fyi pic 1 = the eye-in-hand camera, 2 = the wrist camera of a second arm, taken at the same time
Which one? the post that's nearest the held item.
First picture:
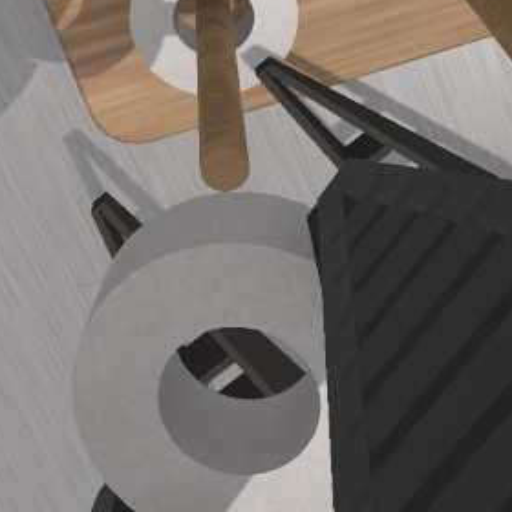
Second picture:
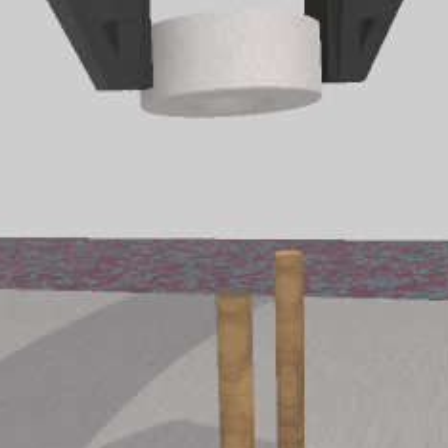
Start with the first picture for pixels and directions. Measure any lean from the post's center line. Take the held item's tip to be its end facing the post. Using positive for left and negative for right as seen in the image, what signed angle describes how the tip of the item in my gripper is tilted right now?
-6°

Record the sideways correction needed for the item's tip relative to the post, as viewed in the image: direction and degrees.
Left, 6°

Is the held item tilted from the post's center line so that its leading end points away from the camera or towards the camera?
away

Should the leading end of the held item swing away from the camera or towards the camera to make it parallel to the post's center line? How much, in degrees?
7° towards
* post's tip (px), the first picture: [224, 169]
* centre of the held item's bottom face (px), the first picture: [245, 333]
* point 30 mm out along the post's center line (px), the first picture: [235, 318]
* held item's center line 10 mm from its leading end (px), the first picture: [239, 394]
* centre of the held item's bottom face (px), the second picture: [231, 104]
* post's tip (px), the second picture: [233, 294]
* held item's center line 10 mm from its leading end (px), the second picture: [228, 40]
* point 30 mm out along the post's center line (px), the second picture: [229, 113]
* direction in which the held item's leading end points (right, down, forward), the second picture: [0.05, 1.00, 0.07]
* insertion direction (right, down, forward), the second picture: [0.04, 0.97, 0.23]
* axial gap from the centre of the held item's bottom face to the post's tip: 0.0314 m
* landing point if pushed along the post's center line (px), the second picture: [235, 295]
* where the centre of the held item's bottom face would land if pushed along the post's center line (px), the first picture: [231, 173]

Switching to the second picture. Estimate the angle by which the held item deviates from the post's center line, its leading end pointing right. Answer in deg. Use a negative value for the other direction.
1
